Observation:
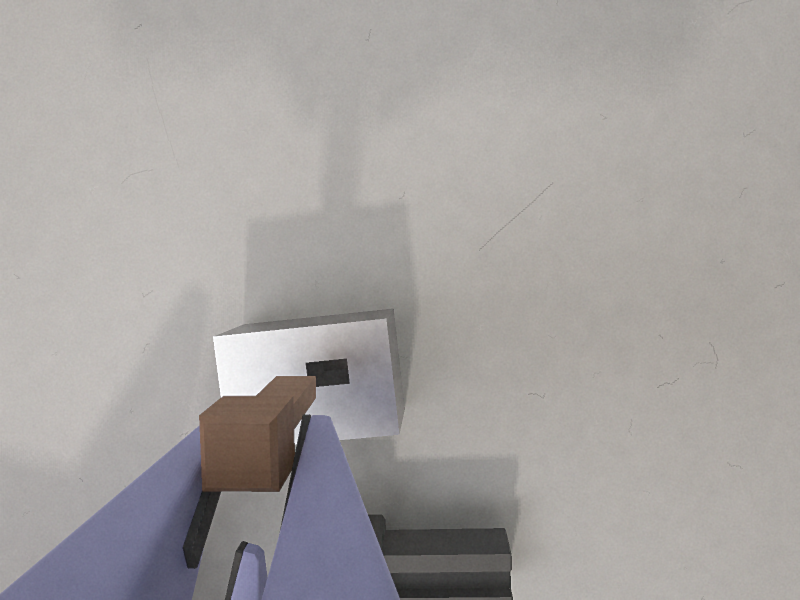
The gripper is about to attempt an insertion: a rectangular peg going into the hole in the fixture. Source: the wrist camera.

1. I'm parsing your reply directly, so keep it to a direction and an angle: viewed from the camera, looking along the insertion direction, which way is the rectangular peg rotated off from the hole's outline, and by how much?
clockwise 6°
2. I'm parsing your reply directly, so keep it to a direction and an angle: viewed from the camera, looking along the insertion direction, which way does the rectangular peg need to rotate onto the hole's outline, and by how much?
counterclockwise 6°
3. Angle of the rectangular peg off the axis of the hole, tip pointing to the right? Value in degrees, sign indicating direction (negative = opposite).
0
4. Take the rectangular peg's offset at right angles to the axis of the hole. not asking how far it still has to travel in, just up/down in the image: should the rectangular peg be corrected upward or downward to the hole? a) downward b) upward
b
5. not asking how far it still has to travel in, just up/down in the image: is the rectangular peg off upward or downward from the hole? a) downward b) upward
a
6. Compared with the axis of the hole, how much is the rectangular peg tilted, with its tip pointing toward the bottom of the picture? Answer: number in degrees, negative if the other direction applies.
-2
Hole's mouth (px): (327, 373)
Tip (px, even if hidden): (296, 386)
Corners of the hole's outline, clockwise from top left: (305, 362), (346, 358), (349, 383), (308, 387)
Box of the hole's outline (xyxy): [305, 358, 349, 387]
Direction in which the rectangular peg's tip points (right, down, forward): [0.05, -0.11, 0.99]
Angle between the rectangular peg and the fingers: 23°
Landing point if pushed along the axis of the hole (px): (306, 376)
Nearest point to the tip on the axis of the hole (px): (318, 383)
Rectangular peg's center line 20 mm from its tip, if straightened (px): (274, 408)
